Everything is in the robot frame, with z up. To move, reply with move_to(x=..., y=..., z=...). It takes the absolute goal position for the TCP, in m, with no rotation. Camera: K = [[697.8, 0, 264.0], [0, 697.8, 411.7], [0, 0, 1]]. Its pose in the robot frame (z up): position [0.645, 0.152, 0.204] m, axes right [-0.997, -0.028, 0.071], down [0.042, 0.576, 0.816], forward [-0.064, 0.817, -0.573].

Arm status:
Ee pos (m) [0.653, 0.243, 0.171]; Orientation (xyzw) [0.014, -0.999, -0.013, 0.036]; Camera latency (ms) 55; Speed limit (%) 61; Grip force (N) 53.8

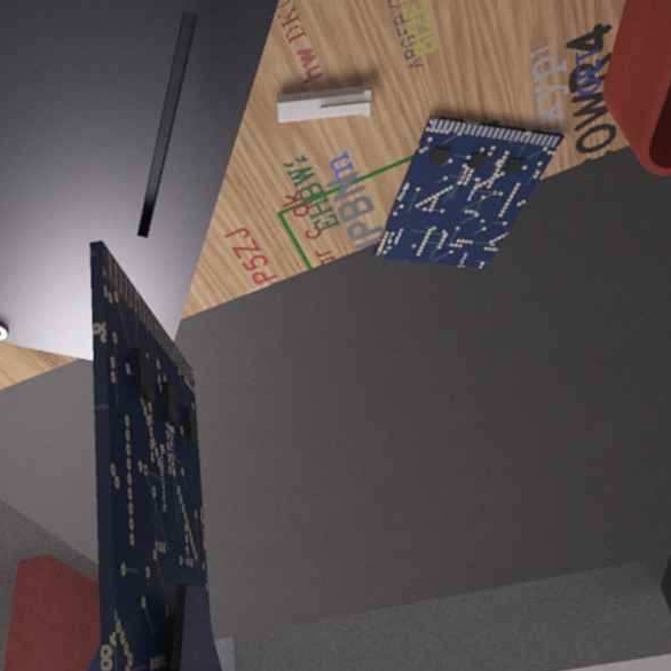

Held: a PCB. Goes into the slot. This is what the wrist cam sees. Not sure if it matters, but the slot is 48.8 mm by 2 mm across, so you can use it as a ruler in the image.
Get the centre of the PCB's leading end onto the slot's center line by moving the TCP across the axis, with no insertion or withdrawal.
move_to(x=0.656, y=0.245, z=0.171)

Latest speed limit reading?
61%

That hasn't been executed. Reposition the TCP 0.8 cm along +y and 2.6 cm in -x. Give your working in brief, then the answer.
Now at [0.653, 0.243, 0.171]
Move by [-0.026, 0.008, 0.000]
x: 0.653 - 0.026 = 0.627
y: 0.243 + 0.008 = 0.251
z: 0.171 + 0.000 = 0.171
Final answer: move_to(x=0.627, y=0.251, z=0.171)
